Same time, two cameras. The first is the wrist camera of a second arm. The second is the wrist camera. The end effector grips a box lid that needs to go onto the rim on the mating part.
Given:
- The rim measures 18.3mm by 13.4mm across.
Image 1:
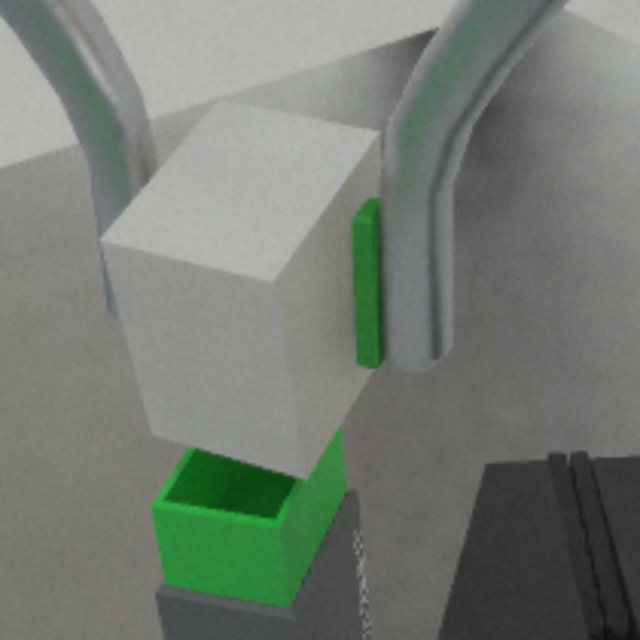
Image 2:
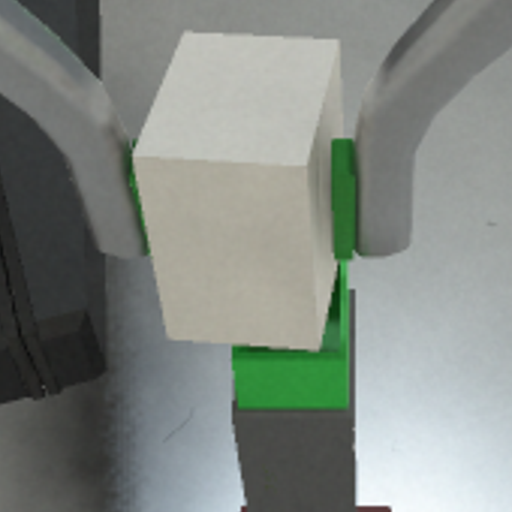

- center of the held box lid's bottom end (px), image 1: (279, 382)
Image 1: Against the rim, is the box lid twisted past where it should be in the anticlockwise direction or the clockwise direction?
clockwise
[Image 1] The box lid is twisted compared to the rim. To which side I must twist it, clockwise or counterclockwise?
Counterclockwise
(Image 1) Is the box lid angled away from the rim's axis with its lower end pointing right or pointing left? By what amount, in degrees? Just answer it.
right, 2°
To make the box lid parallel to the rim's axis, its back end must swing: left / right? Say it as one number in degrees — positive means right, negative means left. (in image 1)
2
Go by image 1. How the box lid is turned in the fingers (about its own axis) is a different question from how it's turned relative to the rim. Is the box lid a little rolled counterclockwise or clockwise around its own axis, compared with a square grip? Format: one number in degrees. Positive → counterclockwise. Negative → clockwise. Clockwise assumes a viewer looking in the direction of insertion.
-7
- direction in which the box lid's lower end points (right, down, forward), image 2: [0.02, 0.69, 0.72]
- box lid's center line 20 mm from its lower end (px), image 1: (251, 227)
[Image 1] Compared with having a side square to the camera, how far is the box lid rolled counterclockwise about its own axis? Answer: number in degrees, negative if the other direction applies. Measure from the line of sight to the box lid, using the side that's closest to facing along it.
-34
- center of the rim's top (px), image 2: (291, 297)
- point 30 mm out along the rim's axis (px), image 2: (277, 114)
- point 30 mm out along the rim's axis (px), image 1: (212, 199)
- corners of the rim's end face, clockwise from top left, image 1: (221, 395), (340, 412), (279, 528), (150, 506)
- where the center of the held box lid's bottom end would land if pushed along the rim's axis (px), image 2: (266, 319)
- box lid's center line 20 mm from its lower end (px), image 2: (245, 135)
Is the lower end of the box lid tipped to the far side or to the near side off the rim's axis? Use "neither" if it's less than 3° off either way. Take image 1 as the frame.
far side
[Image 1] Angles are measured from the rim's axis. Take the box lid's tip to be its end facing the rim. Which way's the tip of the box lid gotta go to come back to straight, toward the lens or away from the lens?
Toward
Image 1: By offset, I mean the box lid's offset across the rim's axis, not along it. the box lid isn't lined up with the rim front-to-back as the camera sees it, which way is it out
back, away from the camera
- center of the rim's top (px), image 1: (248, 458)
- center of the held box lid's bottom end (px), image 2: (261, 279)
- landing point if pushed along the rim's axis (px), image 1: (286, 442)
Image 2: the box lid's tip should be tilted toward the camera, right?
no
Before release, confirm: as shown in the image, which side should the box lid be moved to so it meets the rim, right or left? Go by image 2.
Right
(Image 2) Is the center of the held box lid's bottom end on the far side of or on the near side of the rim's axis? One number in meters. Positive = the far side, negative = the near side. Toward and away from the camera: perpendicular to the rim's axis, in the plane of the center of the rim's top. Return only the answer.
-0.0029
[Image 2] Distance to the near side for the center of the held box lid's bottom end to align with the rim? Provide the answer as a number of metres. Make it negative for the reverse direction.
-0.0029
